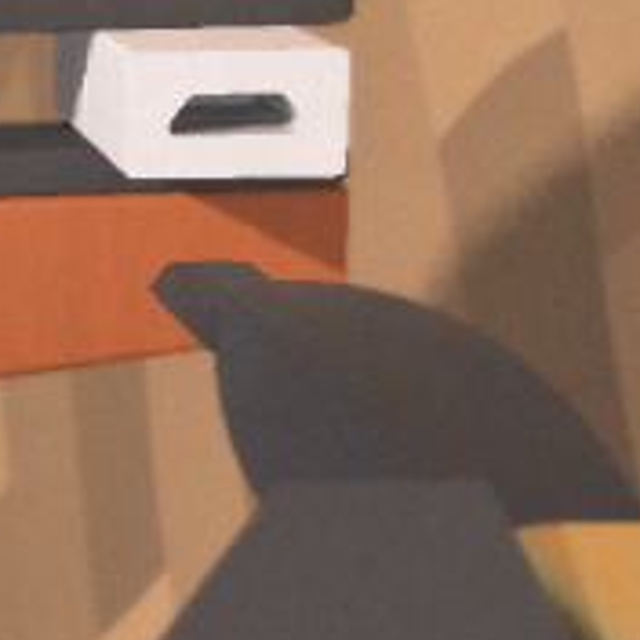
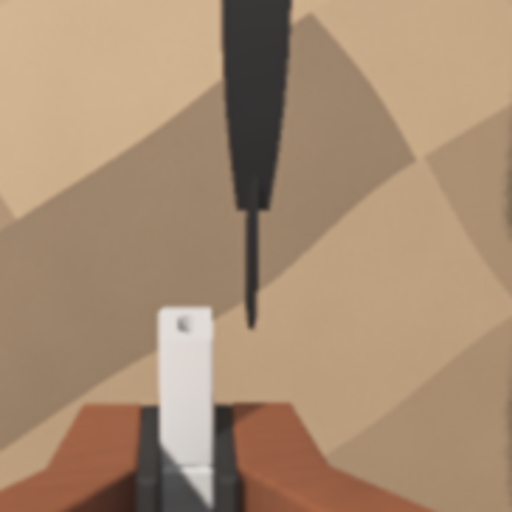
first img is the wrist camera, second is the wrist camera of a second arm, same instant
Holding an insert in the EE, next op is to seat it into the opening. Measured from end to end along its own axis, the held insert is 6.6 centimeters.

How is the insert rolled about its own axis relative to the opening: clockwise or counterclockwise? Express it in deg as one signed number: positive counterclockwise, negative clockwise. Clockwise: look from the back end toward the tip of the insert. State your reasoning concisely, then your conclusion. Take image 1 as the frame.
Across its tip, its midline runs from (200, 275) to (200, 260)
Matched to the opening, that would run from (200, 275) to (200, 260)
So it's rolled about 0°
Answer: 0
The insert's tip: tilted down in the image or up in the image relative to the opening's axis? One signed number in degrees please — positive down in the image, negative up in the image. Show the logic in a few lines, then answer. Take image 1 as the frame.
Tip at (200, 268)
30 mm back along its center line: (392, 442)
If it were straight, that would be at (365, 430)
The difference has a component of 12.5 px down in the image
At about 34.28 px/mm, that's 12.5 / 34.28 = 0.4 mm
Its back end leans asin(0.4 / 30) = 1° that way, so its tip points up in the image
Answer: -1
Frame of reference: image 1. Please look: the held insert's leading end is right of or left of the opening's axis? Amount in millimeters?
Left, 1.1 mm
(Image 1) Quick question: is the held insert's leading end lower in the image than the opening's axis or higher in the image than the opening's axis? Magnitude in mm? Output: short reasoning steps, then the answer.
Tip at (200, 268), opening at (236, 114)
Gap along the axis ≈ 0.2 mm
Pushed straight in, it lands at (199, 267)
Its miss has a component of 153.2 px down in the image
Scale that way ≈ 26.82 px/mm
Offset = 153.2 / 26.82 = 5.7 mm
Answer: Lower, 5.7 mm
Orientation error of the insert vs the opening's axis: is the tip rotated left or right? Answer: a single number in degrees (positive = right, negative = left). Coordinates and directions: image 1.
-1
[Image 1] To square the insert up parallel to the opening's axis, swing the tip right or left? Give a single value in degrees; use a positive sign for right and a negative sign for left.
1
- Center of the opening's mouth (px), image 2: (185, 323)
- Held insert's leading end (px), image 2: (250, 325)
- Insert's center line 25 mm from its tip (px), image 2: (254, 38)
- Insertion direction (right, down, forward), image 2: [0.01, 0.95, 0.31]
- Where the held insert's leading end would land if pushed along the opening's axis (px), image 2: (250, 327)
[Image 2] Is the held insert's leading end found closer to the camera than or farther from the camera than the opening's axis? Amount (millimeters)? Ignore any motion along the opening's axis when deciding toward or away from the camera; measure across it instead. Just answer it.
Closer, 1.1 mm
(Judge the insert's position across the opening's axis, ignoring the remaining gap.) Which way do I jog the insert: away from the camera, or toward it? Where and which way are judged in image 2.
away
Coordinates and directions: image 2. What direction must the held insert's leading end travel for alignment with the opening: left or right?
Left
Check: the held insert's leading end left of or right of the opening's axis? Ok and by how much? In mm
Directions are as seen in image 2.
Right, 5.7 mm
